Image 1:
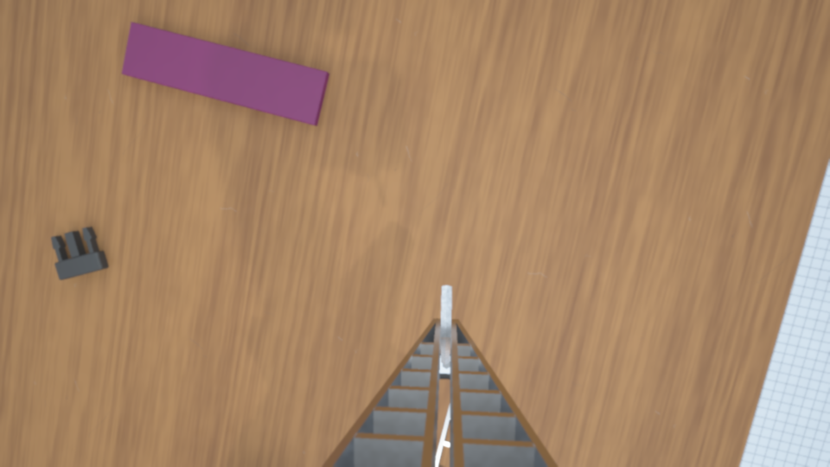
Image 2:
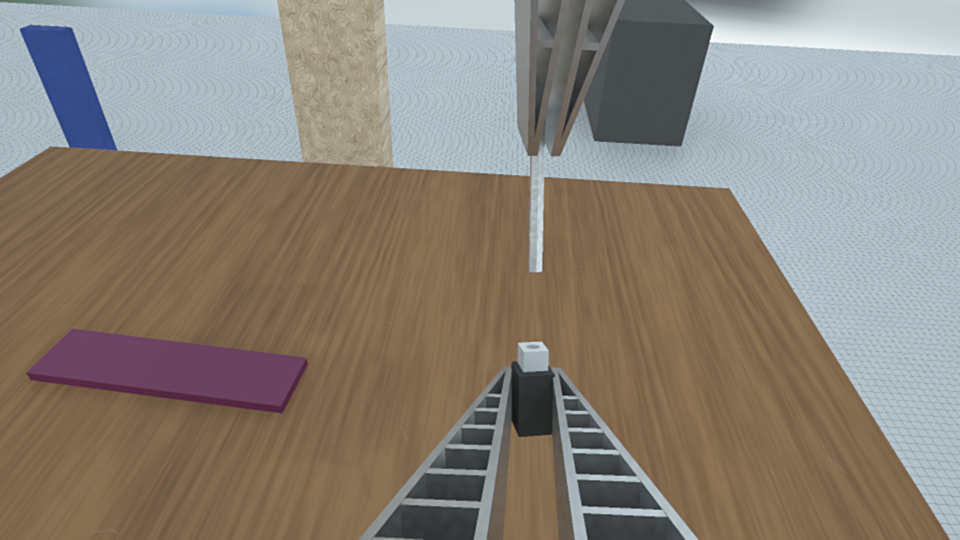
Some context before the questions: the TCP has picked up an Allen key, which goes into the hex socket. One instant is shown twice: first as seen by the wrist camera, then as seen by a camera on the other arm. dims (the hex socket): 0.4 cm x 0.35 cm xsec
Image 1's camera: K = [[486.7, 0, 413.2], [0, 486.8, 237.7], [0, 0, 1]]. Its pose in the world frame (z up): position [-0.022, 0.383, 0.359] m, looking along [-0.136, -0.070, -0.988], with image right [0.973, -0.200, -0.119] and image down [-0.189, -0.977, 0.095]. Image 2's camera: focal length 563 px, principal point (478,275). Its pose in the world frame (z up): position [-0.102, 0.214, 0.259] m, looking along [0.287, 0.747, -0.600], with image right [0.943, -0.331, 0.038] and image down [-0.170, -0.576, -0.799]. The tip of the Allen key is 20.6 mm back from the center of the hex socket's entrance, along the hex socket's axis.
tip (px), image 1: (445,360)
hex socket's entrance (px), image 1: (446,364)
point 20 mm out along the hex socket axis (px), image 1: (445,360)
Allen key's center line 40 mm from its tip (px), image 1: (445,334)
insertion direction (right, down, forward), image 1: [0.09, 0.33, 0.94]
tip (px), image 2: (534,272)
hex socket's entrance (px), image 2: (533,346)
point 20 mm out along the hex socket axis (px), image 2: (534,274)
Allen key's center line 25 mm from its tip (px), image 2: (536,175)
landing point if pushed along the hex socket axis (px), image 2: (533,346)
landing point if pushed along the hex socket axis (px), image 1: (446,364)
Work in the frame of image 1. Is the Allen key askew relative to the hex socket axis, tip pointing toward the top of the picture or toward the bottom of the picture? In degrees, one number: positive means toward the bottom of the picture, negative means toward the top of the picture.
6
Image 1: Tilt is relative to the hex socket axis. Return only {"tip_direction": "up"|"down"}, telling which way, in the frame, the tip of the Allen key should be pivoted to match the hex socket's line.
{"tip_direction": "up"}
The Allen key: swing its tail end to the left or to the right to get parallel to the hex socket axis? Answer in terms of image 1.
left
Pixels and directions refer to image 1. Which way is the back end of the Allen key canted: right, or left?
It's canted right.
